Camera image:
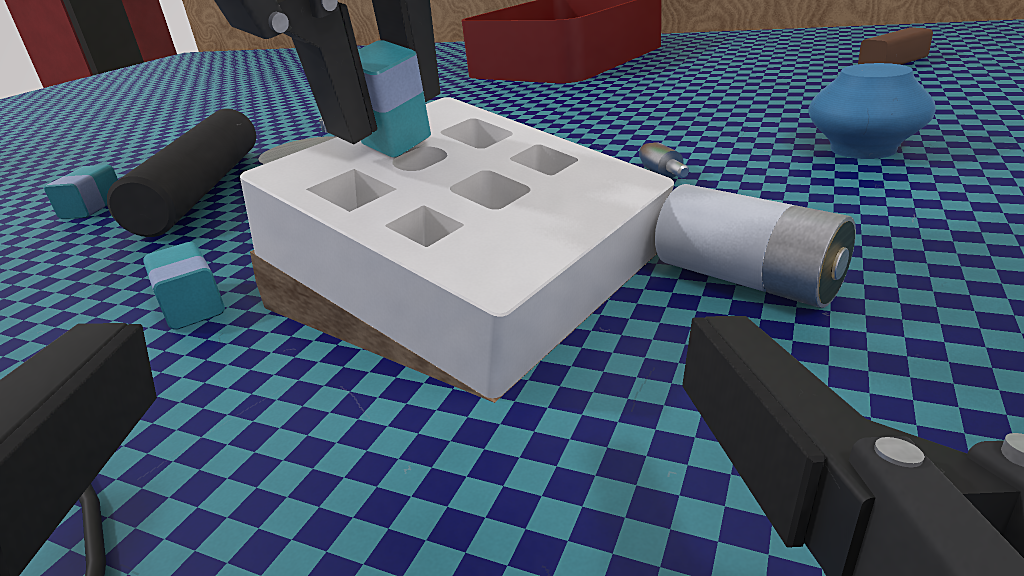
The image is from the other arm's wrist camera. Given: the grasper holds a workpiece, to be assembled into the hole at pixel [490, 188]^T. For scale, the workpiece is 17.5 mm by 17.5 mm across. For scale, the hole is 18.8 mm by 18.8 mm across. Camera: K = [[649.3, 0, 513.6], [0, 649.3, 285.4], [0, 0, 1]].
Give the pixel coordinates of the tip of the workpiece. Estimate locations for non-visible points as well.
[396, 139]
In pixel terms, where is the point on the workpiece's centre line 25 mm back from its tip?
[379, 65]
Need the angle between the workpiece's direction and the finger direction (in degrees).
0.0°
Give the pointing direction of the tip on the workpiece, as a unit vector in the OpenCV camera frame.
[0.07, 0.72, 0.69]
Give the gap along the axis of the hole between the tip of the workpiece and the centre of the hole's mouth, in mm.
2 mm
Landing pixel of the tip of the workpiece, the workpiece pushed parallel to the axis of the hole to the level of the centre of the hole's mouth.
[396, 144]
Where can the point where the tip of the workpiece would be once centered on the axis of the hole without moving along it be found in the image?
[490, 183]
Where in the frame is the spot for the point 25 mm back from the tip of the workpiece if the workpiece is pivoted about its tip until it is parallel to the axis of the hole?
[394, 61]
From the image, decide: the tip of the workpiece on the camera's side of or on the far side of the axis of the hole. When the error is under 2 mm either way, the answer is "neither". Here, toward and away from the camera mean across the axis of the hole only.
far side
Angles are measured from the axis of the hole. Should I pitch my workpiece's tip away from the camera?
No.
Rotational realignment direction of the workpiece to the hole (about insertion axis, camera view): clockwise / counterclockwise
counterclockwise
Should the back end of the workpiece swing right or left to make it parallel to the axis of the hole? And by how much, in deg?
right, 9.3°
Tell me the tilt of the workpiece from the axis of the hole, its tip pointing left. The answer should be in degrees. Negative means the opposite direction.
-9.3
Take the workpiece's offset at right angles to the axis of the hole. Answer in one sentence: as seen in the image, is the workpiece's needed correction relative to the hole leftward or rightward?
Its needed correction is rightward.
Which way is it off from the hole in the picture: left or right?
Left
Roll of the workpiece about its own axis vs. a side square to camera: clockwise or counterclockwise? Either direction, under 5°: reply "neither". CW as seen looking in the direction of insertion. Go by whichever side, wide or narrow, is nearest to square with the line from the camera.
counterclockwise
